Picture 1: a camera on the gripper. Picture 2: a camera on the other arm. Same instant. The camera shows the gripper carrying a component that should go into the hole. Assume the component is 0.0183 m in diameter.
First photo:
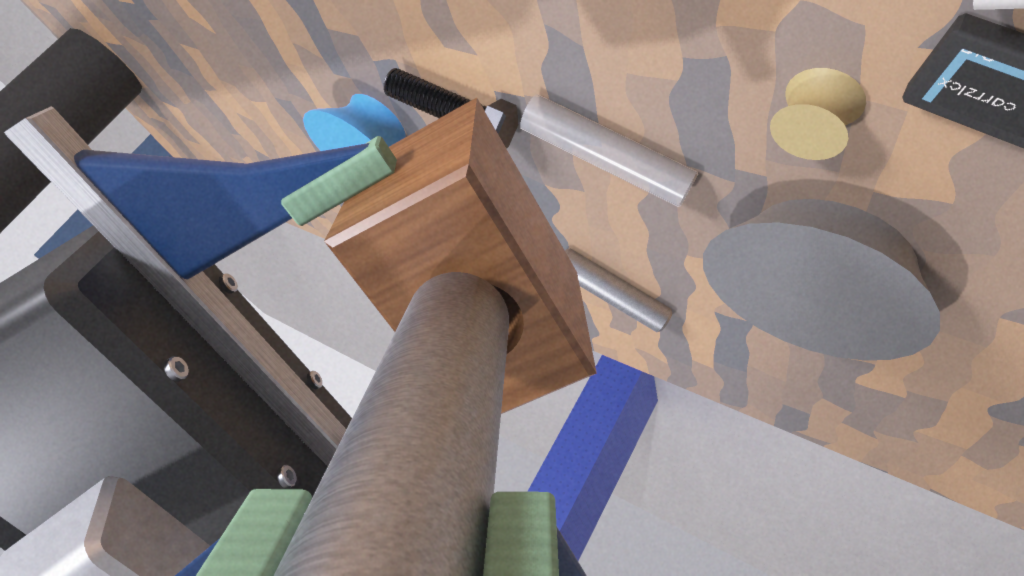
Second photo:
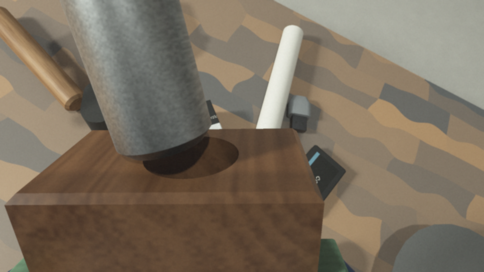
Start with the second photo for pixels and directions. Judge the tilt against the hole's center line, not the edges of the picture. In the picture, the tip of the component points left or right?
right
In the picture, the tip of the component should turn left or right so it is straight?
left
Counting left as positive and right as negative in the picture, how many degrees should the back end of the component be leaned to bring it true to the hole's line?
-10°
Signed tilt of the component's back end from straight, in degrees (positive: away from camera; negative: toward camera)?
+6°
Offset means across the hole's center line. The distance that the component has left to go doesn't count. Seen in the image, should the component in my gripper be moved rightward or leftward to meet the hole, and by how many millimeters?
Rightward, 4.3 mm
